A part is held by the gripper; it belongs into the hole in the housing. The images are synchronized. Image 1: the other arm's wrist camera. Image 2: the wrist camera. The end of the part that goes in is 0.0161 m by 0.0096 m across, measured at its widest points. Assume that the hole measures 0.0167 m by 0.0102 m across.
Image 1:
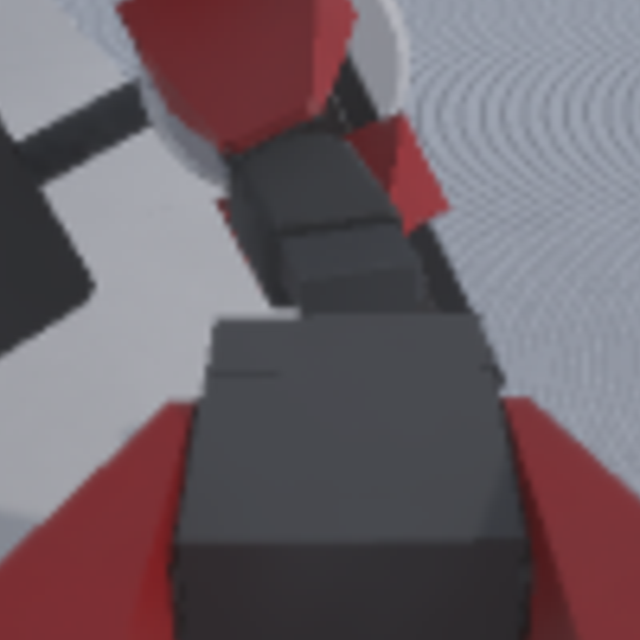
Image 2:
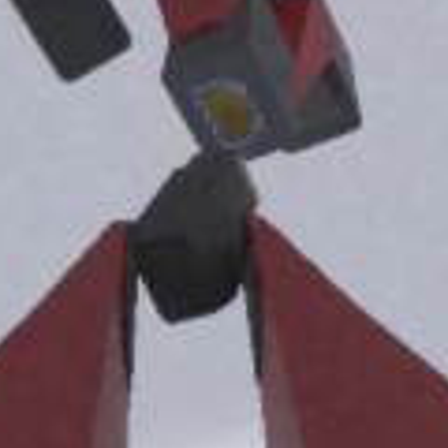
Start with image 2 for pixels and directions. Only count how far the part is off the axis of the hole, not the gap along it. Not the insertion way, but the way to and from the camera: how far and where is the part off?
1.5 mm too far from the camera
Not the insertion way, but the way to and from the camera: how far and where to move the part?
1.5 mm closer to the camera
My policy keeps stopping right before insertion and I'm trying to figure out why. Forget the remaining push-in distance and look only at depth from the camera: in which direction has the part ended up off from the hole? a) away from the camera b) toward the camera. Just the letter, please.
a
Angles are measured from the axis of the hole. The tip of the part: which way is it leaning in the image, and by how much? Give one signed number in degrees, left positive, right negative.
-10.6°
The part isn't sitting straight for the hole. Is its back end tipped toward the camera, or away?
Toward
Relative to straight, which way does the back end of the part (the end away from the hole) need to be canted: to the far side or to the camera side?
Far side
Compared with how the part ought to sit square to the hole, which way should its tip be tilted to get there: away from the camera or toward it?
Toward it
